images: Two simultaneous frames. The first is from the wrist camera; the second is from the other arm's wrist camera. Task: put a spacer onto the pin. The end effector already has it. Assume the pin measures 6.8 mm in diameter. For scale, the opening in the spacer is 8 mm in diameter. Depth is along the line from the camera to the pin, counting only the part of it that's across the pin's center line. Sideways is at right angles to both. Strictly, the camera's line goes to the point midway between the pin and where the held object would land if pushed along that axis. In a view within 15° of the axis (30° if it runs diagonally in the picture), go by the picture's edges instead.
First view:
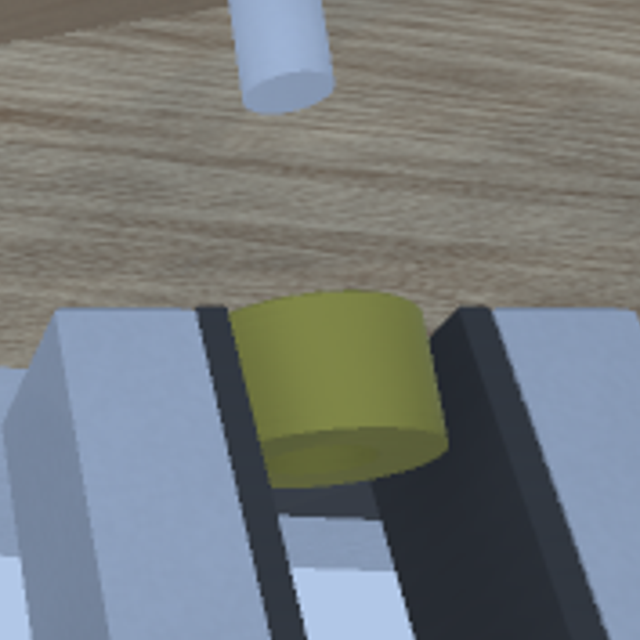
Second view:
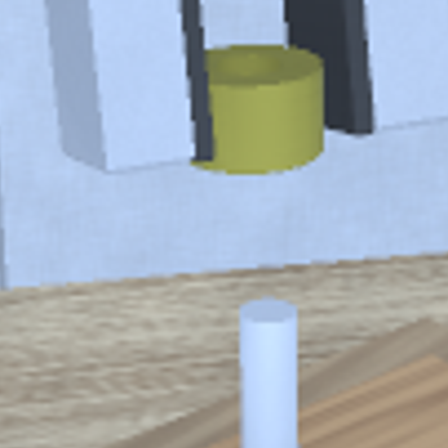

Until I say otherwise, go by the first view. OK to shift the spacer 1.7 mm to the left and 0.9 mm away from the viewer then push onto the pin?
No. That move goes the wrong way. Shift the spacer 1.7 mm to the right and 0.9 mm away from the viewer. Then push it straight on.
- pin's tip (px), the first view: (288, 93)
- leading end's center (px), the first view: (300, 331)
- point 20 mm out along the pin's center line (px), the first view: (323, 325)
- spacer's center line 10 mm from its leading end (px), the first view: (320, 456)
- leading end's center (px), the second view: (250, 151)
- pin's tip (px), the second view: (268, 310)
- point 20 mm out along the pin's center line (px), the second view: (266, 152)
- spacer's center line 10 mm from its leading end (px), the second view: (248, 67)
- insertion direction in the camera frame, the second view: [0.06, 0.94, 0.34]
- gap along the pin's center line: 20.5 mm
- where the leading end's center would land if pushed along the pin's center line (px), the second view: (253, 313)
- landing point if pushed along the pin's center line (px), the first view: (265, 92)

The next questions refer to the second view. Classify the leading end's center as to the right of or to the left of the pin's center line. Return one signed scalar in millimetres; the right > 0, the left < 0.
-1.8

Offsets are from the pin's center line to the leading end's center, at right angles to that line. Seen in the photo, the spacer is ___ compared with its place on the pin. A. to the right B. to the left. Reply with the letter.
B
